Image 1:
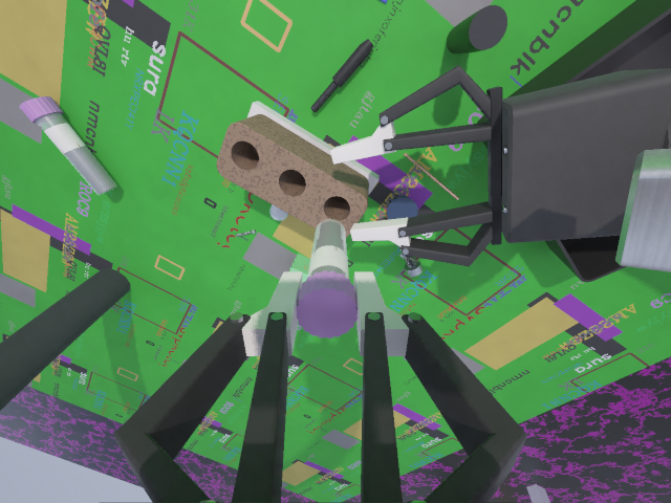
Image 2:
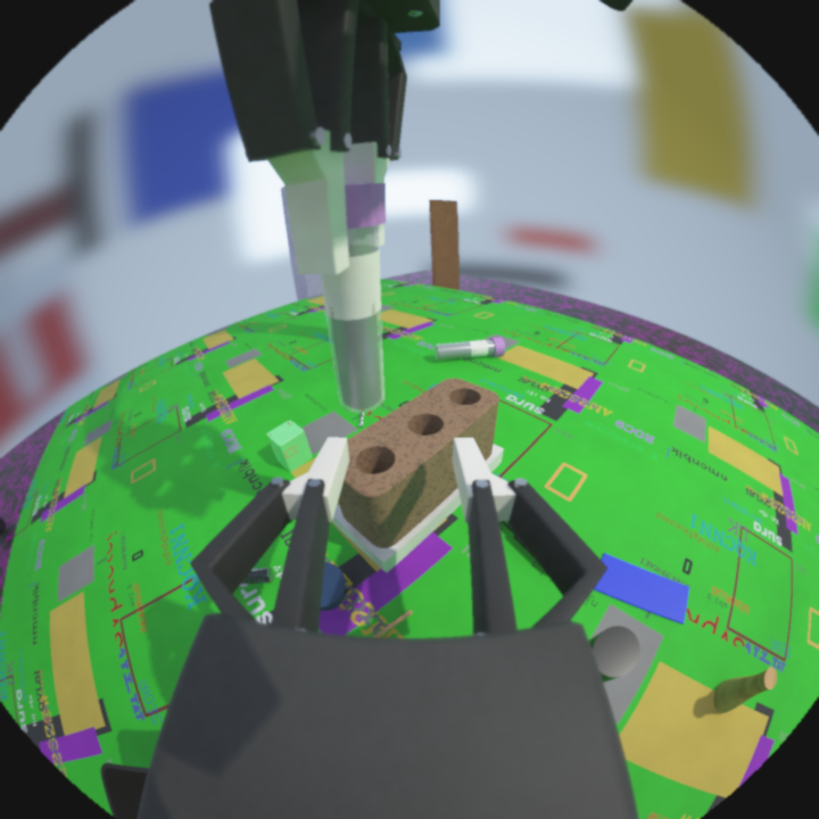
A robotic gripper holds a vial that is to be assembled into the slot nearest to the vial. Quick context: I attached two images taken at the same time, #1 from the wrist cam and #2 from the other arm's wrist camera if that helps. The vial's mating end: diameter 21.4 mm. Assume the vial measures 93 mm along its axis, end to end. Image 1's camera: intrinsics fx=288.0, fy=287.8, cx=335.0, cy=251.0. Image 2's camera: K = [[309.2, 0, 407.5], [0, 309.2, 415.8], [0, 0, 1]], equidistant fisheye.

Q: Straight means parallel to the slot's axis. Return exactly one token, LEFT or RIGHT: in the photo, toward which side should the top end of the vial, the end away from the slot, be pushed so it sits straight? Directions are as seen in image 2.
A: LEFT
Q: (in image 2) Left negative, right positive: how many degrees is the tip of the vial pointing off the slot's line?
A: -3°
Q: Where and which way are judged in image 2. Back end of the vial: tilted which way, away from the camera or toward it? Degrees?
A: Toward the camera, 9°
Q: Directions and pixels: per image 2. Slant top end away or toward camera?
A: away
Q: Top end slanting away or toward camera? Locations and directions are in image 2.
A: toward
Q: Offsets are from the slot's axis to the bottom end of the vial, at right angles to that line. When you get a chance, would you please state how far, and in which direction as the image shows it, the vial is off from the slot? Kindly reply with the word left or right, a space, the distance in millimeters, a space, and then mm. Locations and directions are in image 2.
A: left 1.2 mm
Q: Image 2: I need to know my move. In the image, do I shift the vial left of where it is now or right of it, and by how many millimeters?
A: Right of it, 1.2 mm
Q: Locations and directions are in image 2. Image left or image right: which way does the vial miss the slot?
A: Image left
